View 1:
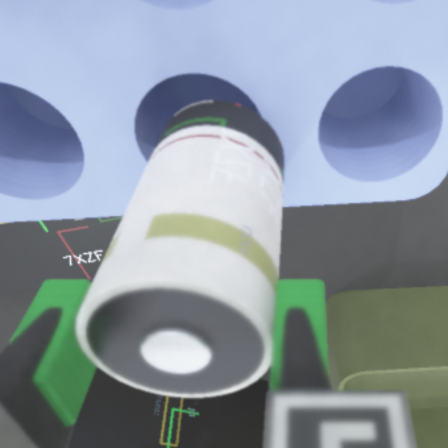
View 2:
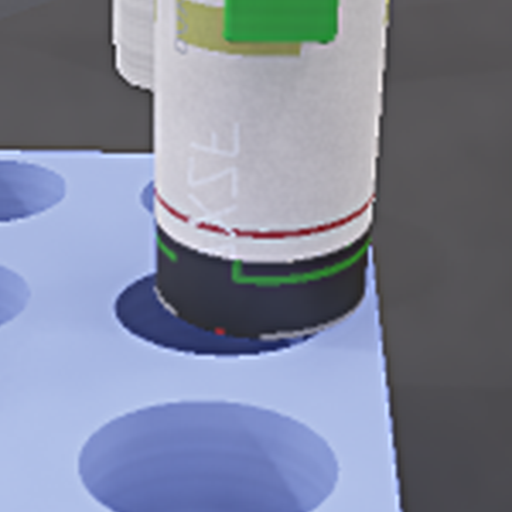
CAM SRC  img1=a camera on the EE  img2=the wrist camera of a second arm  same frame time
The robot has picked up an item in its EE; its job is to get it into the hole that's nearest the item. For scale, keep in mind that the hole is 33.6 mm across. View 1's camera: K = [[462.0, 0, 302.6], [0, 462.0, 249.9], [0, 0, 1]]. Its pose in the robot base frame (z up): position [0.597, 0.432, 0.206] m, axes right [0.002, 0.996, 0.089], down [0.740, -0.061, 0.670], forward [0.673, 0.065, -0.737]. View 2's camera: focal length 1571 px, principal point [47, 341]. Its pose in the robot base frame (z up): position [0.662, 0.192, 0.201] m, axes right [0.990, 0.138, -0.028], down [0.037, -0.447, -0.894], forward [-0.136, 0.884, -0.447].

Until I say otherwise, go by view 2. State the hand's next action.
Swing the item's tail end 5 degrees further from the camera, pivoting on its tip. Move the item 5.8 mm to the left and 4.9 mm nearer to the camera. Then slide it straight in.
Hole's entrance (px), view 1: [201, 137]
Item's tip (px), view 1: [223, 158]
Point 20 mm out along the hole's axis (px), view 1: [195, 180]
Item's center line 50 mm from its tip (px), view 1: [189, 299]
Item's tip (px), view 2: [259, 286]
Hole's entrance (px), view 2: [221, 307]
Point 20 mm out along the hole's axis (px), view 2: [224, 186]
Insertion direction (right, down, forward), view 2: [0.03, 0.89, 0.45]
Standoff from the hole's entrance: 1.5 mm
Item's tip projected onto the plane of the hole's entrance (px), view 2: [259, 294]
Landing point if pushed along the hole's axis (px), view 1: [223, 155]

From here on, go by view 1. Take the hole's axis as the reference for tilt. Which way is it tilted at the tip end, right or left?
right

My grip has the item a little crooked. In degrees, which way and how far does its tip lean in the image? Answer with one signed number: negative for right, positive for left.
-5°
